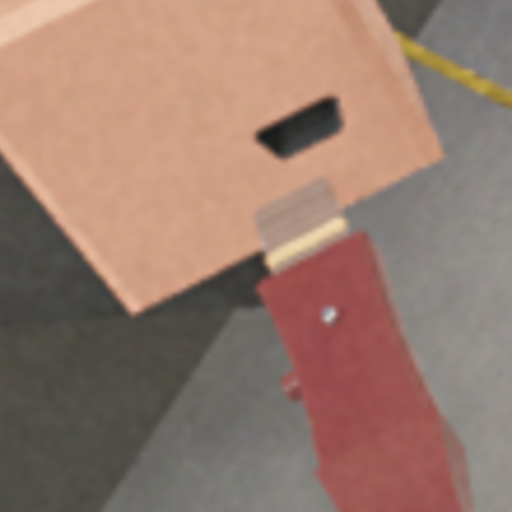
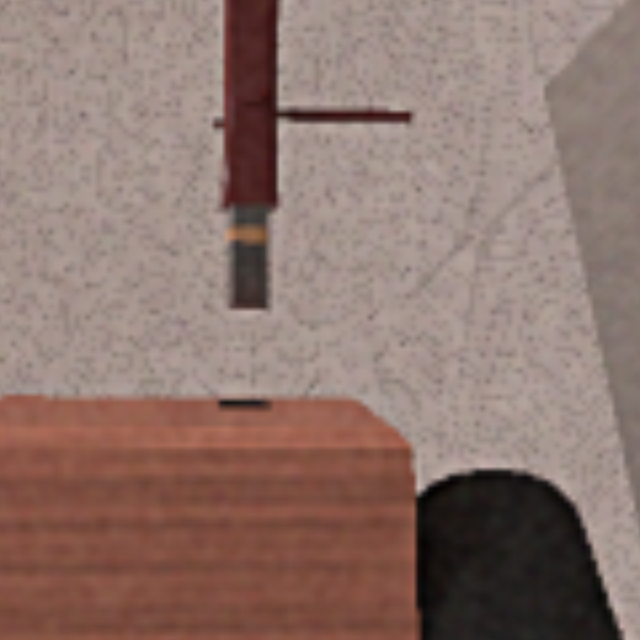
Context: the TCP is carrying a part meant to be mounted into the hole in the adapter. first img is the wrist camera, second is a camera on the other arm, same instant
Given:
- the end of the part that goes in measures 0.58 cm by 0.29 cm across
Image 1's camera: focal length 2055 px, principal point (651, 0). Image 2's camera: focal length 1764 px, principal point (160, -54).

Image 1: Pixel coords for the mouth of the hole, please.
(303, 129)
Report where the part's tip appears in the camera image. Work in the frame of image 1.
(296, 205)
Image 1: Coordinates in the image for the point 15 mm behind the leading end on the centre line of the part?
(352, 357)
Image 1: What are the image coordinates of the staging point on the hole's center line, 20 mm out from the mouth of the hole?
(366, 323)
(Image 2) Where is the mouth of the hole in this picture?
(245, 403)
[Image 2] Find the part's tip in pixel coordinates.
(247, 308)
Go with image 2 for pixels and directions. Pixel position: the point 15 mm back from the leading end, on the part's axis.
(249, 99)
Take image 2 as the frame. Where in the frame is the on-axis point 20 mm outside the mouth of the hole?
(244, 125)
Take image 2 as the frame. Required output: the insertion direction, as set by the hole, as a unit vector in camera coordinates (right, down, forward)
[-0.01, 0.98, -0.18]
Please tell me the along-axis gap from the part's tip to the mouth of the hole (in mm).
6.8
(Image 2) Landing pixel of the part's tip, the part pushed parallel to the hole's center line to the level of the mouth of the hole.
(247, 406)
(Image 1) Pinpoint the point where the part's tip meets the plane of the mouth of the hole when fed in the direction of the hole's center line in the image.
(277, 143)
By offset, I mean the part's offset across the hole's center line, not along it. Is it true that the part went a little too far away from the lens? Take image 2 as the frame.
No
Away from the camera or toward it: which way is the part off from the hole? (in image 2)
toward
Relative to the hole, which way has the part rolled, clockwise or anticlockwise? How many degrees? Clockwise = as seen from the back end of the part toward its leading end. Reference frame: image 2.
1° clockwise
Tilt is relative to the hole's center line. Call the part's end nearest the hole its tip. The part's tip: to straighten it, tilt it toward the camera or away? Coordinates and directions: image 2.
Away, by 2°.
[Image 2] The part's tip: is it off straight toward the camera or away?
Toward, by 2°.
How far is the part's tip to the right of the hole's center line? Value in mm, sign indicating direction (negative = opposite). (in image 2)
+0.2
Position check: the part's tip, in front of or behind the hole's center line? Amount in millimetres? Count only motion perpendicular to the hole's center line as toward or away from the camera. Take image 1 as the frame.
0.5 mm behind
